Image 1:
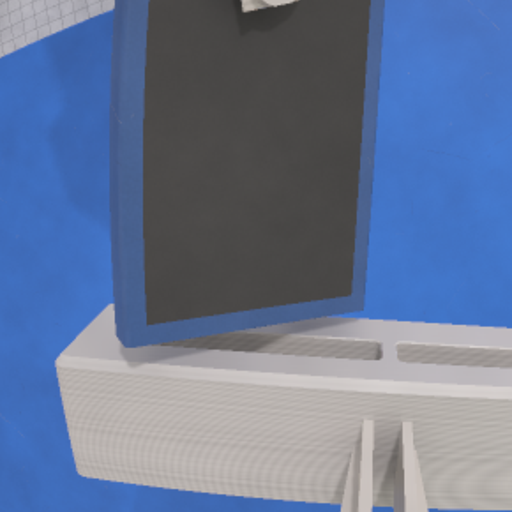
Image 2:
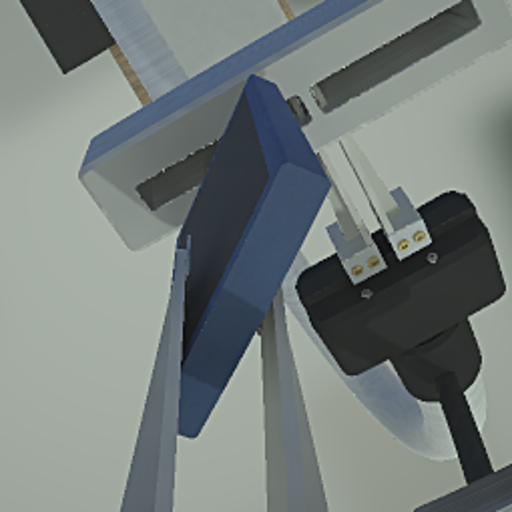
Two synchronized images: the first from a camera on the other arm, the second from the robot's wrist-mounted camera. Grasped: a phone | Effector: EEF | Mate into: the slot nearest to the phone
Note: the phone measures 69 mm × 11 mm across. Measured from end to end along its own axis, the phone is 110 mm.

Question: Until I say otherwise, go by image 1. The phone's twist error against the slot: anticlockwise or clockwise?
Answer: The twist error is anticlockwise.

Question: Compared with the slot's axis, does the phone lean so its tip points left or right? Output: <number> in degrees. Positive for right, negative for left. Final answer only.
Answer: -0.9

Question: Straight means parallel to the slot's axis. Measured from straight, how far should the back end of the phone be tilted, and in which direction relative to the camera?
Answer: 4.6°, toward the camera

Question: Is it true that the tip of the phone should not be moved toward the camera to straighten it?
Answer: Yes

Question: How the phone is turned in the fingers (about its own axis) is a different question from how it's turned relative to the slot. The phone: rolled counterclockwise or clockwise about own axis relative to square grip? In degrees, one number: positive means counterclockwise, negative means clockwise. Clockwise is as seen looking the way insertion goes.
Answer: -19.7

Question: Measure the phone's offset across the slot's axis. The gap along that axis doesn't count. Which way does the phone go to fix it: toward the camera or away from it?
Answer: Away from the camera, 1.9 mm.

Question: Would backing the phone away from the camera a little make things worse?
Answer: No

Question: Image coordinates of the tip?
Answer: [247, 321]

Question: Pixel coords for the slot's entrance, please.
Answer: [251, 341]

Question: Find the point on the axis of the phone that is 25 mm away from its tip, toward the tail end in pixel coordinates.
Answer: [249, 227]

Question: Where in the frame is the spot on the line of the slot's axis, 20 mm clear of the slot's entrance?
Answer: [251, 271]

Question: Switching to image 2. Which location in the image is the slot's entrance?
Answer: [223, 154]

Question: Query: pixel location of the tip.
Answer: [225, 166]

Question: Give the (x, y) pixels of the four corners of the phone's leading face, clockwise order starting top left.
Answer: [250, 72], [279, 85], [202, 252], [175, 241]

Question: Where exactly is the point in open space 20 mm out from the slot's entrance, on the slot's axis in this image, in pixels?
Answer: [226, 174]

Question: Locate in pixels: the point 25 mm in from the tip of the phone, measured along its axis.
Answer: [227, 188]

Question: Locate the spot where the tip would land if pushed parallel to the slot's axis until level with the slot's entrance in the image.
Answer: [224, 159]

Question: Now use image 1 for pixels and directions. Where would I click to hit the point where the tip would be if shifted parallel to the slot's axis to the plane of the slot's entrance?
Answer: [248, 344]

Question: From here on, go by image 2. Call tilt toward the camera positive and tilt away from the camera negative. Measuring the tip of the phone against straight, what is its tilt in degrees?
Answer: -4.4°

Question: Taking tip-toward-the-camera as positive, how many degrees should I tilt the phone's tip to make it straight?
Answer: 4.4 degrees
